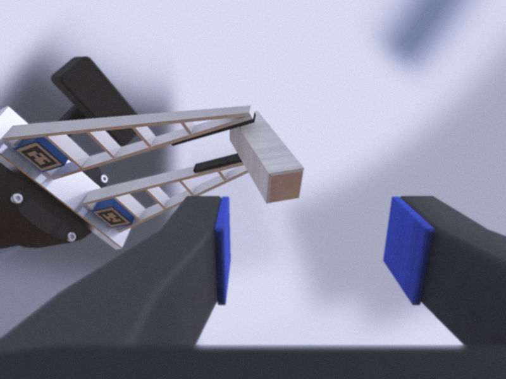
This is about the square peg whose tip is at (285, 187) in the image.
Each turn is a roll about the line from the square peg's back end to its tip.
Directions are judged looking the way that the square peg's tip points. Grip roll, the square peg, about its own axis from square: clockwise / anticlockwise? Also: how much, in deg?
30° anticlockwise
